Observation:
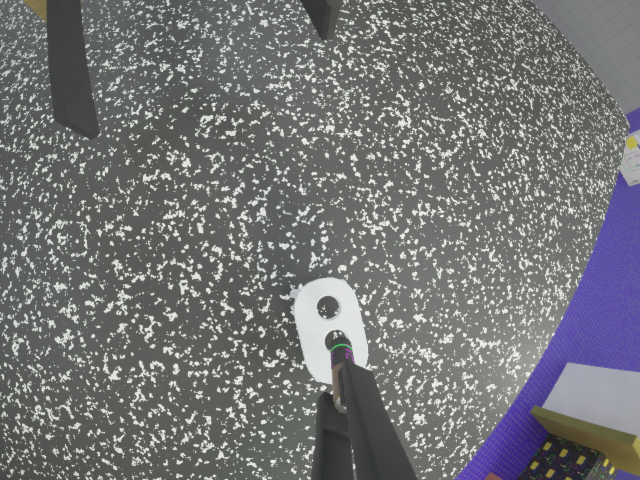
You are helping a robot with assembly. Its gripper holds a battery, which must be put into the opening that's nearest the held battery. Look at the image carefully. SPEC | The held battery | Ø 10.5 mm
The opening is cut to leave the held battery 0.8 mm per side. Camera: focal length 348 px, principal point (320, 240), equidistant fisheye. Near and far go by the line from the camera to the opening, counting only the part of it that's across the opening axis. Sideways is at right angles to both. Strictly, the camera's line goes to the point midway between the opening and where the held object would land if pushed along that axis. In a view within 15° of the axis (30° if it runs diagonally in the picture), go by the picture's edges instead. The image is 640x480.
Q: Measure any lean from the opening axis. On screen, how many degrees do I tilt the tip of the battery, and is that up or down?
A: 24°, down
